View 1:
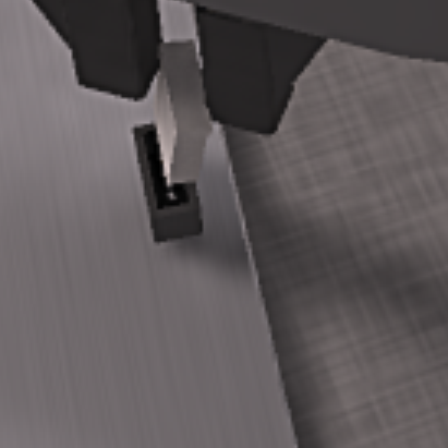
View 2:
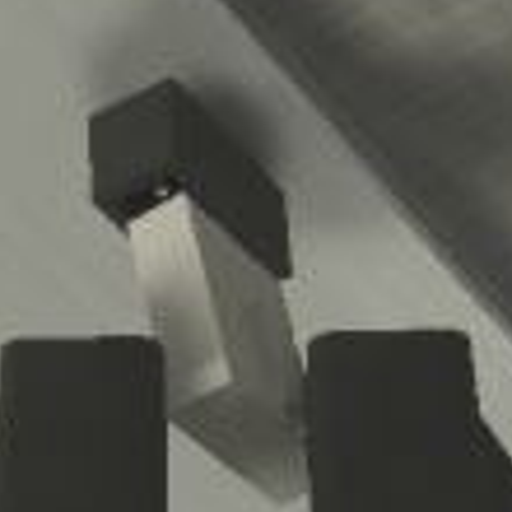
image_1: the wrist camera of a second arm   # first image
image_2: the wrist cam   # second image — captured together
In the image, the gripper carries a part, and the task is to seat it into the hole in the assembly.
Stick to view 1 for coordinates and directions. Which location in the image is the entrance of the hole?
(166, 167)
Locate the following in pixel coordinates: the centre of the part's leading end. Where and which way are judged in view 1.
(174, 144)
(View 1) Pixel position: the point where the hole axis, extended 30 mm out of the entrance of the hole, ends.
(151, 54)
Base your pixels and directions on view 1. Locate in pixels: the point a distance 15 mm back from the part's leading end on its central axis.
(184, 91)
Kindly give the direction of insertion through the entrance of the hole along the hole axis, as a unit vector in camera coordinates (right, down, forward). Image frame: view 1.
[-0.05, 0.56, 0.83]
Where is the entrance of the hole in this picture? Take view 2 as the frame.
(194, 238)
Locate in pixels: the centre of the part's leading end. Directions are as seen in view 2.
(205, 251)
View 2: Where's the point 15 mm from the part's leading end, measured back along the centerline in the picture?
(250, 424)
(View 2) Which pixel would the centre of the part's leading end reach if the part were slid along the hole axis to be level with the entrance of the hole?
(202, 216)
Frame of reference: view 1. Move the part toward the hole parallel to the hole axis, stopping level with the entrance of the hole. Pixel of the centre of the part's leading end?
(176, 155)
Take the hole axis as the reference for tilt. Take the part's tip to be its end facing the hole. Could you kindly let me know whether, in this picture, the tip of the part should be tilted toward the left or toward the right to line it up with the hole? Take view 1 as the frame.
The tip should be tilted toward the right.
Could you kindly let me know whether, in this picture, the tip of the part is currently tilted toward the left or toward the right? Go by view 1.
The tip is tilted toward the left.
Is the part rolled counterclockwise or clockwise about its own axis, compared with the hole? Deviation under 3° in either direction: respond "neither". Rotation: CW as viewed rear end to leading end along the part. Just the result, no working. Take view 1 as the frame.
neither
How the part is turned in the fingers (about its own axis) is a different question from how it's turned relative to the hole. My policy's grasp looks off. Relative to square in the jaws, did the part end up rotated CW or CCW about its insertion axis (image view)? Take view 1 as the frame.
CCW
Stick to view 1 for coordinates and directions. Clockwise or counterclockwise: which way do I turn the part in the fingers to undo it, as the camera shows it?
clockwise
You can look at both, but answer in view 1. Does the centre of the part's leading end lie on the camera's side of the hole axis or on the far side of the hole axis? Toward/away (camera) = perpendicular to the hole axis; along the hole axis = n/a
far side
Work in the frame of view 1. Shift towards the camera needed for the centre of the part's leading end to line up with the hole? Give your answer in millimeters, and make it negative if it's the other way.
2
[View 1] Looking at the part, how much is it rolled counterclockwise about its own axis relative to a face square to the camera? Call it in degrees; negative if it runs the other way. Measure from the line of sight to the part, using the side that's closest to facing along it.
18
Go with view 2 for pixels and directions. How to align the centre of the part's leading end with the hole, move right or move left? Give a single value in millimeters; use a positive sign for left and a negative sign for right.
1
